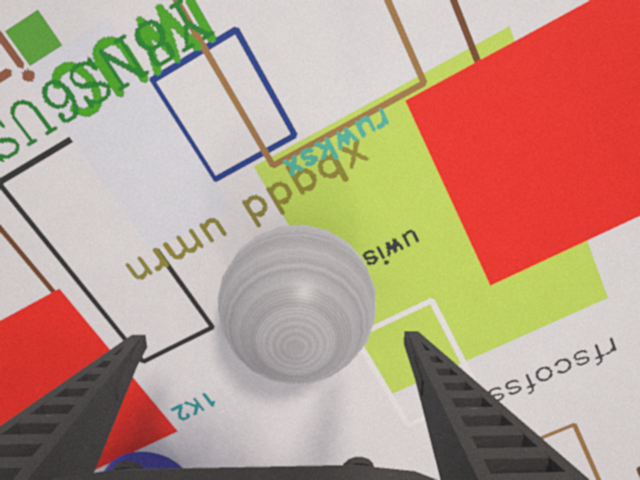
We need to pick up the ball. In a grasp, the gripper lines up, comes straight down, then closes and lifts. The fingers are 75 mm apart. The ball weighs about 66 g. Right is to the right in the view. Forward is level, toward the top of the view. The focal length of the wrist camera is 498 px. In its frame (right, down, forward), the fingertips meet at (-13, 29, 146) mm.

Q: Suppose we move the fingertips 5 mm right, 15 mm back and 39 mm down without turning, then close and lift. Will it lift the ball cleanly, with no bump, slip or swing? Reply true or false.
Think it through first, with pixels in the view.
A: Open fingertips: (196, 317) and (396, 315)
Their height above the table: 34 mm
Way in: clear.
The fingers overlap it by 25 mm from their tips.
Width at the pads: 57 mm
Once gripped, the pads press on it about 10° from head-on.
Weight: about 66 g
Center of mass: (297, 302), 3 mm horizontally from the middle of where it's gripped
The pads can hold that.
Answer: true

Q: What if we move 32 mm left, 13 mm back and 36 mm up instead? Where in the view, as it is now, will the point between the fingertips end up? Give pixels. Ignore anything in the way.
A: (129, 475)

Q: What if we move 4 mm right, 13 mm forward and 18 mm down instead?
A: (290, 271)

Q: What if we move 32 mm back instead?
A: (279, 425)

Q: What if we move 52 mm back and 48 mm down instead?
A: (286, 383)
